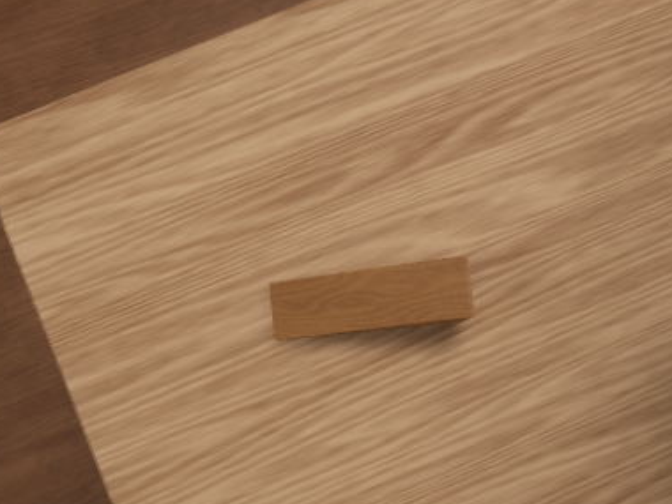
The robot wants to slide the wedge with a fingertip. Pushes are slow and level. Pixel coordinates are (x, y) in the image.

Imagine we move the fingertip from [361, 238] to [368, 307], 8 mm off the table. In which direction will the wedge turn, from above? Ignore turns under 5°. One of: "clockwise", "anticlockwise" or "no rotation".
anticlockwise
